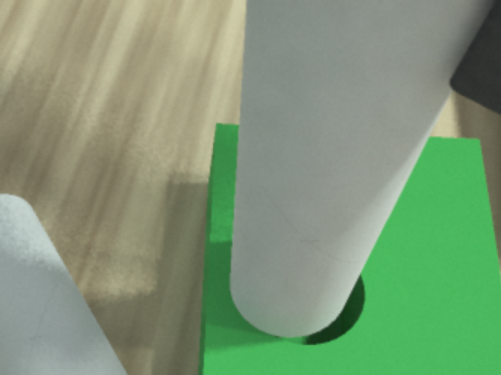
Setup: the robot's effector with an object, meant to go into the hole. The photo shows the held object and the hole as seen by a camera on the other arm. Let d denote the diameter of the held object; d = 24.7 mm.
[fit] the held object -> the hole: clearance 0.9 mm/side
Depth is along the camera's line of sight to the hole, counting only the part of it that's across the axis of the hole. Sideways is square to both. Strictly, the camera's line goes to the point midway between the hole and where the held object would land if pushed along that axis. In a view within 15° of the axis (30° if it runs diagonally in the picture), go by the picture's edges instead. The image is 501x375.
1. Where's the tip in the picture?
(288, 283)
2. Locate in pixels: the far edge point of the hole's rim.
(325, 240)
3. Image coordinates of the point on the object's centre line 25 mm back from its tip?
(306, 216)
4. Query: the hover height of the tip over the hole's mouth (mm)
1.3
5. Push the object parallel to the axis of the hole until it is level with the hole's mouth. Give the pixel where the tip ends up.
(287, 286)
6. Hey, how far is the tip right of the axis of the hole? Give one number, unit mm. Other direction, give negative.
-3.2
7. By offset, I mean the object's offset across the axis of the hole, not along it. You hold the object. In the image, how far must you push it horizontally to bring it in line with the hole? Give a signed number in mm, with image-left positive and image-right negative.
-3.2 mm
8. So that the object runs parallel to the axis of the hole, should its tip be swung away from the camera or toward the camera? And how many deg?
4 deg toward
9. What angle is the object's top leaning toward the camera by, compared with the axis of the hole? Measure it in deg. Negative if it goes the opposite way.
4
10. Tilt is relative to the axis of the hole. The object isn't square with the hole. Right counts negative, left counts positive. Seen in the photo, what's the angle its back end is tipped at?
4°
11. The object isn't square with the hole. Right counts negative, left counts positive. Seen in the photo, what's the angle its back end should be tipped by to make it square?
-4°
